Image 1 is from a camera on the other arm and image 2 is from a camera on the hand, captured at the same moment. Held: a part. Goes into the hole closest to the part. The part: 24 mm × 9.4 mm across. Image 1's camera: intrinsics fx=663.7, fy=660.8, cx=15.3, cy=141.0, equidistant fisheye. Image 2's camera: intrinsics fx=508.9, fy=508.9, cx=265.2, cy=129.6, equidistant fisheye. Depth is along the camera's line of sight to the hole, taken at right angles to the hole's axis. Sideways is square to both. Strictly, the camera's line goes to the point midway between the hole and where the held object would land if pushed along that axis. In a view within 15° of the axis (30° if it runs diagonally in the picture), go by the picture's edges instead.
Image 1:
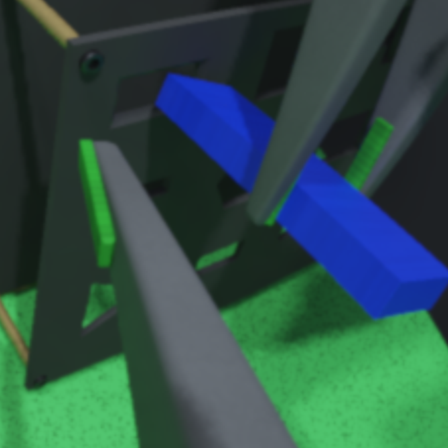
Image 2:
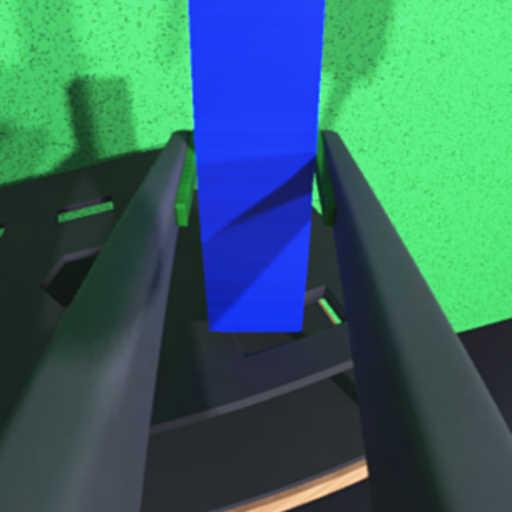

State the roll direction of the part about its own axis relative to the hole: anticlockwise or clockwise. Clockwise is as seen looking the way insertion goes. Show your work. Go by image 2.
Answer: Across its tip, its midline runs from [210, 318] to [299, 318]
Matched to the hole, that would run from [212, 329] to [296, 307]
So it's rolled about 19° clockwise
=> clockwise
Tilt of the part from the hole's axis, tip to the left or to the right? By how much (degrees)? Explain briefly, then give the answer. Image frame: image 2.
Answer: Tip at [255, 318]
50 mm back along its center line: [255, 160]
If it were straight, that would be at [225, 151]
The difference has a component of 28.9 px to the right
At about 4.64 px/mm, that's 28.9 / 4.64 = 6.2 mm
Its back end leans asin(6.2 / 50) = 7° that way, so its tip points to the left
=> 7 deg left
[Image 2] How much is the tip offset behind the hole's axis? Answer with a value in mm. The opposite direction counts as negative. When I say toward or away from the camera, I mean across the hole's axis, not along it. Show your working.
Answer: Image 2: tip at [255, 318], hole at [287, 319]
Image 1: tip at [194, 95], hole at [161, 92]
Let g be the gap along the axis, d the offset away from image 2's camera, and s the offset to the right in image 2
s ≈ -8.6 mm
In image 2 it looks 1.4 mm out along the axis: 0.72 g + 0.69 d + 0.03 s = 1.4
In image 1 it looks -6.1 mm across the axis (down is positive): 0.86 d + 0.51 s = -6.1
Solving: g = 4.2 mm, d = -2.0 mm
=> -2.0
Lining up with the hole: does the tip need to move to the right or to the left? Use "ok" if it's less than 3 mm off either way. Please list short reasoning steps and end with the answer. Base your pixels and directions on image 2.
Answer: Tip at [255, 318], hole at [287, 319]
Gap along the axis ≈ 4.1 mm
Pushed straight in, it lands at [257, 329]
Its miss has a component of 31.4 px to the left
Scale that way ≈ 3.63 px/mm
Offset = 31.4 / 3.63 = 8.7 mm
=> right
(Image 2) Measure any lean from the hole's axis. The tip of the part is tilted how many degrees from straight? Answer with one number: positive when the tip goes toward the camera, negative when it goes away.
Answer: -6°
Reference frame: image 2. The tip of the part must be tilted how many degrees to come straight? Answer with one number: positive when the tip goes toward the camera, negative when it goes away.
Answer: +6°
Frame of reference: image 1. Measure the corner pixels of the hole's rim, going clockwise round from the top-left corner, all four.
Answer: [123, 82], [203, 64], [194, 101], [116, 121]
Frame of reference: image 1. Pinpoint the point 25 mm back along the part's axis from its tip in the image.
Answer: [245, 139]
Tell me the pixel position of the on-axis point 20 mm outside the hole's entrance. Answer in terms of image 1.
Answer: [203, 134]
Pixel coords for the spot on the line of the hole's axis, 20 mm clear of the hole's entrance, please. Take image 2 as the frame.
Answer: [279, 263]
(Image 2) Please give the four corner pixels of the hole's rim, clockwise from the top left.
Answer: [233, 320], [323, 290], [343, 317], [247, 350]
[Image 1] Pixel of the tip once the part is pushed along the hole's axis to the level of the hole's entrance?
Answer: [185, 87]
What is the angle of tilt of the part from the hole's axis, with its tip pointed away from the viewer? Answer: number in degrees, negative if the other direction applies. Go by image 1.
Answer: 9
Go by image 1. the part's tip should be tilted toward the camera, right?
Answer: yes
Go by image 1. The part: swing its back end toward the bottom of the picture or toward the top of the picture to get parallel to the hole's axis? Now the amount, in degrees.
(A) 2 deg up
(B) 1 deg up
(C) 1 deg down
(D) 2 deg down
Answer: D
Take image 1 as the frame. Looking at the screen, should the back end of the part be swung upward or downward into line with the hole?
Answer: downward
